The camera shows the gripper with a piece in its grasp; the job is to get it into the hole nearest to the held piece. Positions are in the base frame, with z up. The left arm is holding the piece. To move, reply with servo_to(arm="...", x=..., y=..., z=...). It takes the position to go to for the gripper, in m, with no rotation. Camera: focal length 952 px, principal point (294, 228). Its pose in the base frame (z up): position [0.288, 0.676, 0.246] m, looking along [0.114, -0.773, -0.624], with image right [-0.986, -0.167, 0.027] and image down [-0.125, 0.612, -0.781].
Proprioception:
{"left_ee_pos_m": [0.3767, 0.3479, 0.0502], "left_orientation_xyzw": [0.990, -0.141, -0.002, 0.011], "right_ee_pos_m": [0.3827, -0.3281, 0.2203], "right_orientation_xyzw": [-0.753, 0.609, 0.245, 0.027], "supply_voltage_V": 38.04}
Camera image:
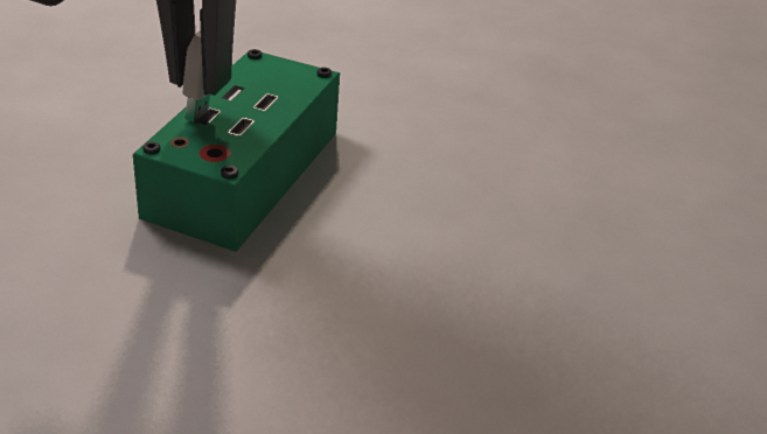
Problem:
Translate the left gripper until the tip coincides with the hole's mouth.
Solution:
servo_to(arm="left", x=0.3723, y=0.3468, z=0.0494)
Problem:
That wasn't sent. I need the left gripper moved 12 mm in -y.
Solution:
servo_to(arm="left", x=0.3767, y=0.3359, z=0.0502)
